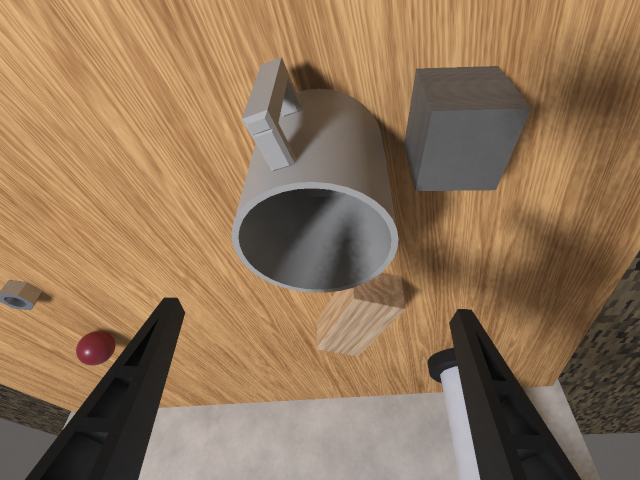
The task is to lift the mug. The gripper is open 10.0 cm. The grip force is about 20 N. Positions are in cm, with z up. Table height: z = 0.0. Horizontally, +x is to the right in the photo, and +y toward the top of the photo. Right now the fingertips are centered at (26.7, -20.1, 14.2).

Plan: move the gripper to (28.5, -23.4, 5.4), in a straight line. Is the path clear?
No

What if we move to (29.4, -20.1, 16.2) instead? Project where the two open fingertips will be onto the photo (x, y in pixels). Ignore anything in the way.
(244, 361) and (550, 373)

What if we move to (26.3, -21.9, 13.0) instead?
(191, 303) and (423, 312)

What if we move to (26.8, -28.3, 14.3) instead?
(227, 387) and (412, 395)

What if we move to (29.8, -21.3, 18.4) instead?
(250, 445) and (572, 458)
